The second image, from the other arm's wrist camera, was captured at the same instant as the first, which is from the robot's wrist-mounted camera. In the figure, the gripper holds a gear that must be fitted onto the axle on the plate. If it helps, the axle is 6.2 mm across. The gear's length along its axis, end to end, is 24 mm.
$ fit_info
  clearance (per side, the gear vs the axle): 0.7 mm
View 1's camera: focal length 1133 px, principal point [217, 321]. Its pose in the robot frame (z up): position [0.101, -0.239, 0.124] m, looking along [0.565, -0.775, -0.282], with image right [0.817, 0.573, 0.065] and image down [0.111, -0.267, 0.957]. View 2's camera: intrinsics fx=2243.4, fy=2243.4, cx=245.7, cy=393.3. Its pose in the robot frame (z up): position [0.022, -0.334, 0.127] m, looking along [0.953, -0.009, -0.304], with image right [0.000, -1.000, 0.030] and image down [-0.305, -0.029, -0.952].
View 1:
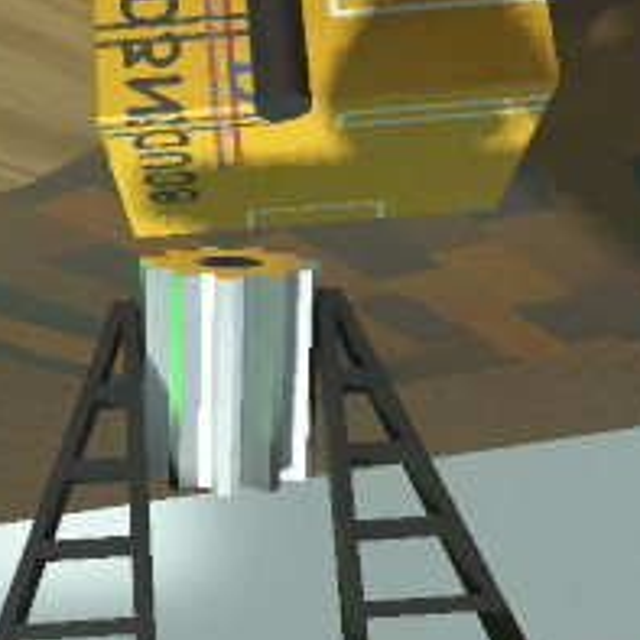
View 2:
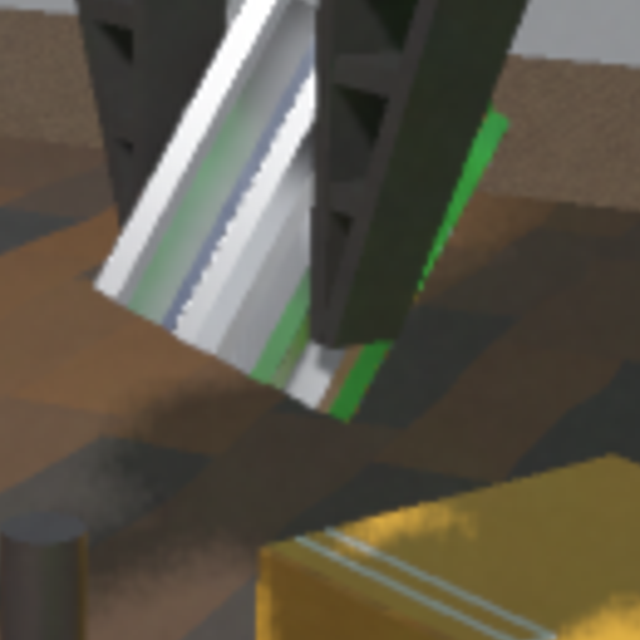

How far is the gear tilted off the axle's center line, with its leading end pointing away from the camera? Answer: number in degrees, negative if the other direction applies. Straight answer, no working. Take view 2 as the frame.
-13
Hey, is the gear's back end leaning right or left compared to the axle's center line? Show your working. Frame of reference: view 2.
Leading end at [221, 354]
10 mm back along its center line: [288, 228]
If it were straight, that would be at [225, 215]
The difference has a component of 65.3 px right
At about 14.34 px/mm, that's 65.3 / 14.34 = 4.6 mm
Its back end leans asin(4.6 / 10) = 27° that way, so its leading end points left
So: right
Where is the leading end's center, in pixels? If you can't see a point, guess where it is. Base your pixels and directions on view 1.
[229, 262]
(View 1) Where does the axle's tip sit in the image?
[283, 107]
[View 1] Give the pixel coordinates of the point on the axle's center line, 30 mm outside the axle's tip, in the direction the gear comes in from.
[308, 383]
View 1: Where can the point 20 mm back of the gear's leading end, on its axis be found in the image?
[226, 432]
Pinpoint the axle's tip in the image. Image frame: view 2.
[43, 527]
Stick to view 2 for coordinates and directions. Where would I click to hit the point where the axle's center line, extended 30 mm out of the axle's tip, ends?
[44, 114]
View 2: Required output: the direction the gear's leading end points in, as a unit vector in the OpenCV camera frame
[-0.47, 0.88, 0.05]
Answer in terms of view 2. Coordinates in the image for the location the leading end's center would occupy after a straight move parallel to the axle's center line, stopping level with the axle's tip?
[216, 528]
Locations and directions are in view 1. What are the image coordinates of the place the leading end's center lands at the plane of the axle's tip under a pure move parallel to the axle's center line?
[221, 154]
